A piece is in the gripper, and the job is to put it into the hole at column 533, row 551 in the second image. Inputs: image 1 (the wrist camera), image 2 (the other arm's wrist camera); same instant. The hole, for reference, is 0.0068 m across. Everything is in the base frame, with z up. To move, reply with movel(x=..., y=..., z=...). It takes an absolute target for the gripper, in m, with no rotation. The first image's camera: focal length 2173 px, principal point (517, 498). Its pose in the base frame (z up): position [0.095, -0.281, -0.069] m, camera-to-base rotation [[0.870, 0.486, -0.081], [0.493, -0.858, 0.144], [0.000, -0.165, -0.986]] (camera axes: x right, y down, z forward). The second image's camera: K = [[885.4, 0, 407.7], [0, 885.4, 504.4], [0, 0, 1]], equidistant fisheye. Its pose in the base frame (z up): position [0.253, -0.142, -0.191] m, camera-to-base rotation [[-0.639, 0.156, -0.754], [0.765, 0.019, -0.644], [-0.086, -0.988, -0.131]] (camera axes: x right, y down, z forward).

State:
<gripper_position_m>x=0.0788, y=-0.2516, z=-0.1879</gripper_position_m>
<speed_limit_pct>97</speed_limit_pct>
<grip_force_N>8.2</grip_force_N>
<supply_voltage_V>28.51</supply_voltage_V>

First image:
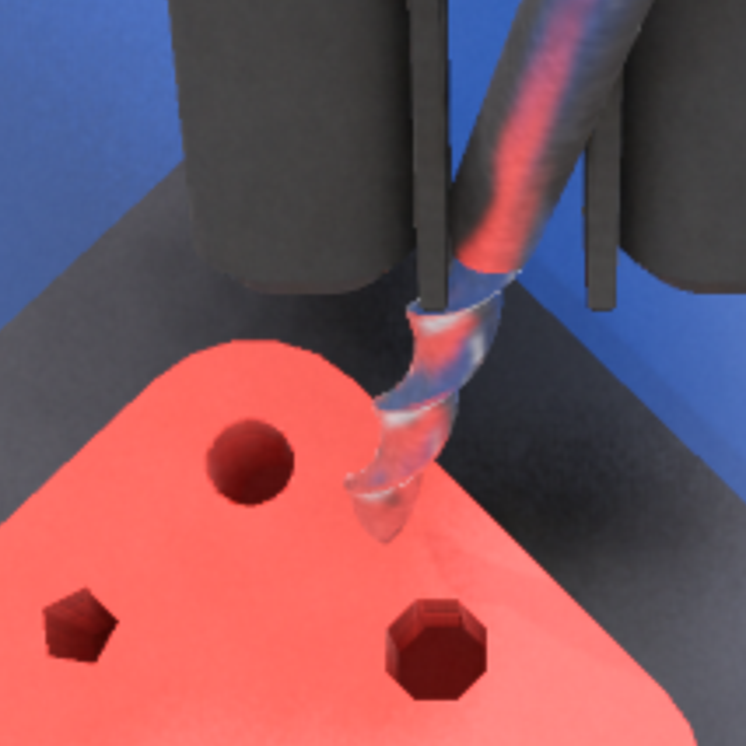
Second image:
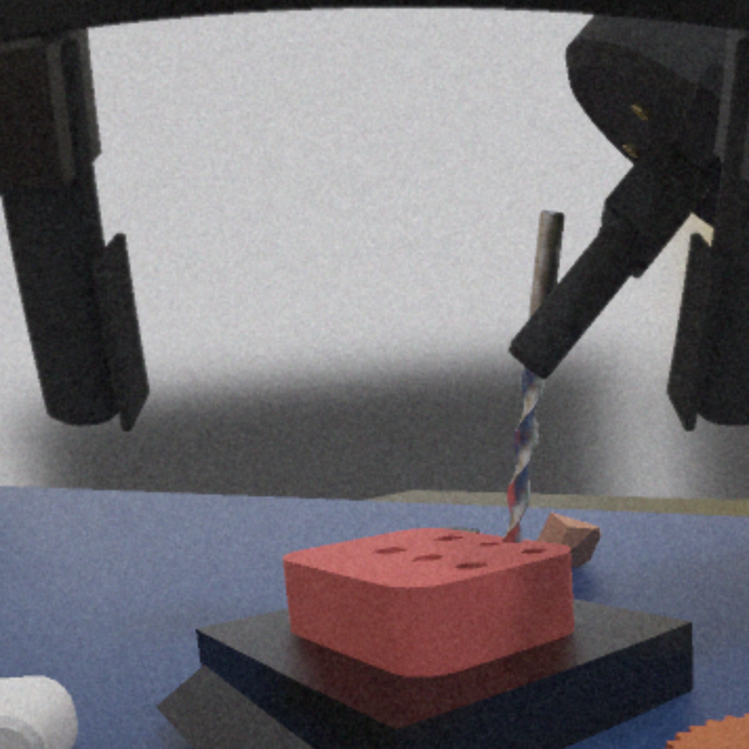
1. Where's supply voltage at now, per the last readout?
28.51 V
